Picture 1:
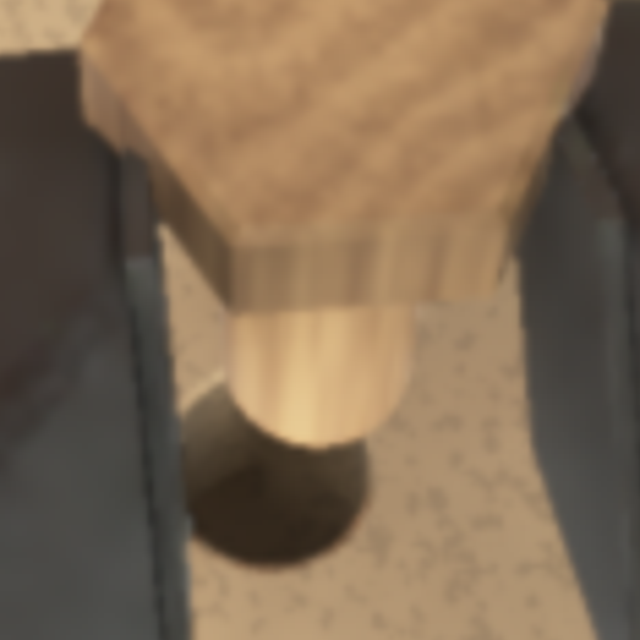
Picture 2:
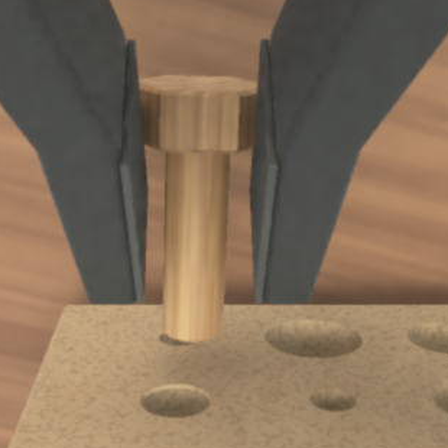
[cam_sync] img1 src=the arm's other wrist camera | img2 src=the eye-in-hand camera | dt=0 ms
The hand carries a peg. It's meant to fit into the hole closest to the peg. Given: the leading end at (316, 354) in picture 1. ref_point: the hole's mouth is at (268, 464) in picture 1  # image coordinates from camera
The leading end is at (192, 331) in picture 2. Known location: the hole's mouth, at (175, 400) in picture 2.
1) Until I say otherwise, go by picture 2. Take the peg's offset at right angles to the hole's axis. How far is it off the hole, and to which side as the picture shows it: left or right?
2.3 mm to the right
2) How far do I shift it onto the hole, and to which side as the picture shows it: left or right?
2.3 mm to the left
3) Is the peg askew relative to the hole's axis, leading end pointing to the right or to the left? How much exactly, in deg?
2° left
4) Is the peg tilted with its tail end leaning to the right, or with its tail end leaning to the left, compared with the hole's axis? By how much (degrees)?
2° right
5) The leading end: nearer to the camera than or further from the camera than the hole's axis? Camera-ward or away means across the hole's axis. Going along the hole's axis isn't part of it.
further
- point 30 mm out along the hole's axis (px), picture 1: (258, 201)
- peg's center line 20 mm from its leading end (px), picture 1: (332, 166)
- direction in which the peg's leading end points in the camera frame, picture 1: [0.04, 0.53, 0.85]
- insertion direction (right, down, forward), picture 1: [0.07, 0.53, 0.85]
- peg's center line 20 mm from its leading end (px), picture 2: (196, 185)
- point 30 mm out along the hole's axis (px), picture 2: (174, 184)
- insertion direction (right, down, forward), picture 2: [0.00, 0.95, 0.31]
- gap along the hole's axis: 9.5 mm
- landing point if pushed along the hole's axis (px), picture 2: (192, 395)
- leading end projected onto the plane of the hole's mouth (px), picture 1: (316, 429)
